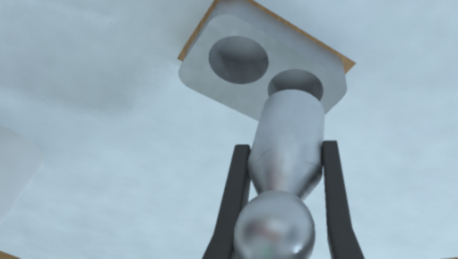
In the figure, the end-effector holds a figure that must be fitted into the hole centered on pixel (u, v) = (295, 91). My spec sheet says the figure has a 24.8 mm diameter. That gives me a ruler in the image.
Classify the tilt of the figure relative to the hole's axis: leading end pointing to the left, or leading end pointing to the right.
right
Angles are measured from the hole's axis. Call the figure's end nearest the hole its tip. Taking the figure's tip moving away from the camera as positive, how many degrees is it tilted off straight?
3°
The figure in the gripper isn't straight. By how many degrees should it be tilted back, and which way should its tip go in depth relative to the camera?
3°, tip toward the camera
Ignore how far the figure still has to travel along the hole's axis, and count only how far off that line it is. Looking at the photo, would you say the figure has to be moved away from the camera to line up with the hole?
Yes
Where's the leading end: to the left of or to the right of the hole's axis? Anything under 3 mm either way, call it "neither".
neither
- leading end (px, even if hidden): (293, 113)
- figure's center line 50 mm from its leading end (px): (274, 235)
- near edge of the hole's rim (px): (296, 69)
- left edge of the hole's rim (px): (267, 90)
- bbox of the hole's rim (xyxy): [267, 69, 323, 111]
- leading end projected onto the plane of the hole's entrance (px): (294, 68)
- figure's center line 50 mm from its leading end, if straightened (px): (289, 242)
